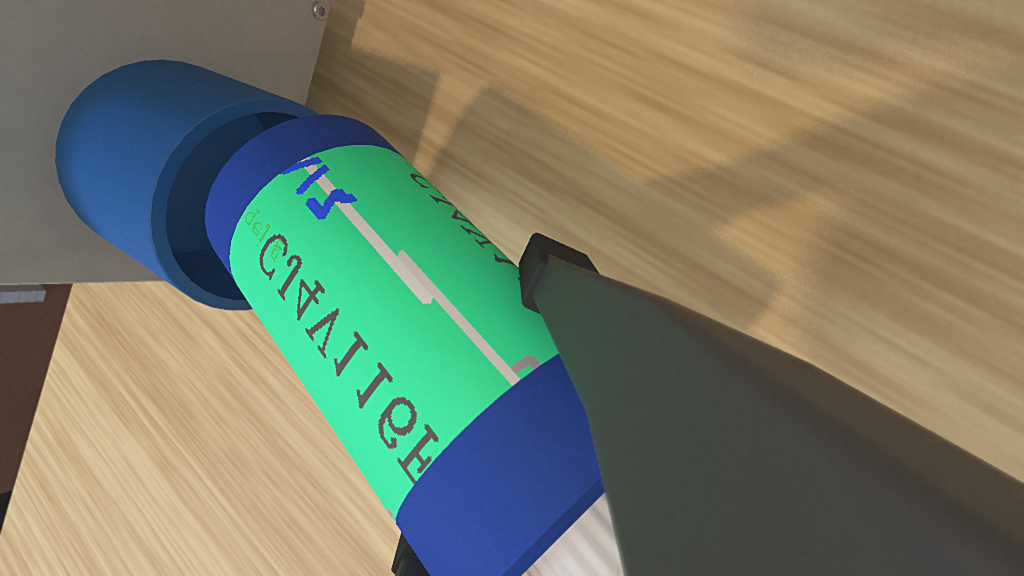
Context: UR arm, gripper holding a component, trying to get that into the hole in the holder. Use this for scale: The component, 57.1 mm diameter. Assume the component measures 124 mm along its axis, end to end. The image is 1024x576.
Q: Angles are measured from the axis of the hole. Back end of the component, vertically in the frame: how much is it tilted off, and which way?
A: 18.3°, down
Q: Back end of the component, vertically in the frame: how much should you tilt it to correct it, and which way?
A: 18.3°, up
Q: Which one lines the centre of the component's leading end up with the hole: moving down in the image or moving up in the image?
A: Down
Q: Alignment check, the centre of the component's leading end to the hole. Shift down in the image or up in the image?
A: Down
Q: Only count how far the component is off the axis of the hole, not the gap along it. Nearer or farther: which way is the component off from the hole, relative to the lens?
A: Nearer
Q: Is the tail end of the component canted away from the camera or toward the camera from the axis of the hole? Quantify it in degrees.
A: Toward, 0.6°
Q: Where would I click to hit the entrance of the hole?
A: (271, 211)
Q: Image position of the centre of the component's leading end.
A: (309, 200)
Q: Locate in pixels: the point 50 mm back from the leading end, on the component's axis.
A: (405, 314)
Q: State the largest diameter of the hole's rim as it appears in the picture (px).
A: 198 px
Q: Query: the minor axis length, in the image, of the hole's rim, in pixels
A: 170 px
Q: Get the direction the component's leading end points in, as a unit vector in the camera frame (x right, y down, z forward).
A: [-0.65, -0.65, 0.39]
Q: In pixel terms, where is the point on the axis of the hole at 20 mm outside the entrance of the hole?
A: (315, 234)
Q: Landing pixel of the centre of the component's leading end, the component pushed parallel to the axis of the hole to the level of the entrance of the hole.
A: (278, 185)
